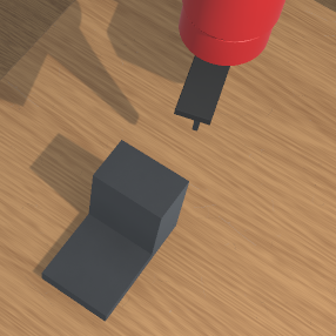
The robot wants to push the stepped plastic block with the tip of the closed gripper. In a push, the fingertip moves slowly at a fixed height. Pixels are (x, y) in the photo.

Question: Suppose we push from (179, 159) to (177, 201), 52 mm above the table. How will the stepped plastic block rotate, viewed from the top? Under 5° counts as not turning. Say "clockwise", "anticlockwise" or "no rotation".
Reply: clockwise
